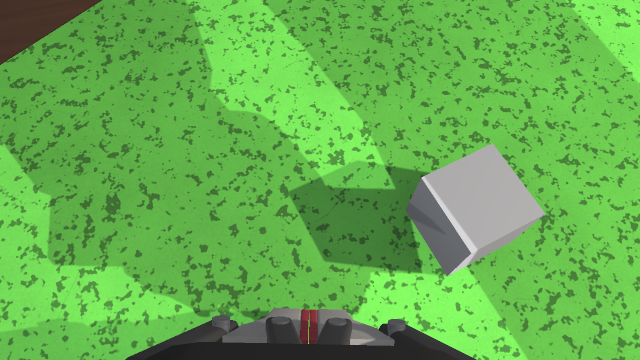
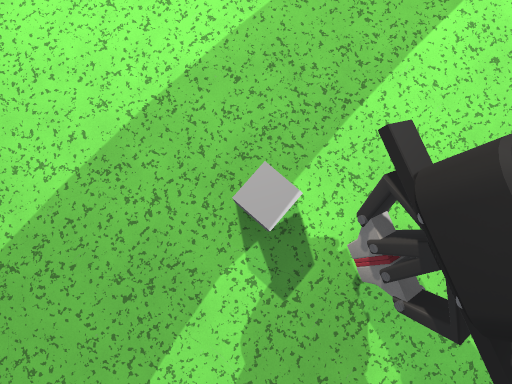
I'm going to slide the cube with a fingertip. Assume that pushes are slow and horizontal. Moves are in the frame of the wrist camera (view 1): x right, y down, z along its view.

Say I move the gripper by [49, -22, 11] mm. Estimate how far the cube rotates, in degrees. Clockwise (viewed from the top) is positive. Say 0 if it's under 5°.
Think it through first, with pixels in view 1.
The push goes from [308, 332] to [464, 252].
In view 1, it goes mostly right.
The center of mass is at [469, 211].
The push's line passes below the center of mass.
Pushing right, below the center of mass, turns it counterclockwise.
Answer: -42

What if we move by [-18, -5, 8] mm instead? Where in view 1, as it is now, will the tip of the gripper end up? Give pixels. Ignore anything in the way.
[252, 307]

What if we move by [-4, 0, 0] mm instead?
[296, 332]

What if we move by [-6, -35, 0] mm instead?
[286, 212]
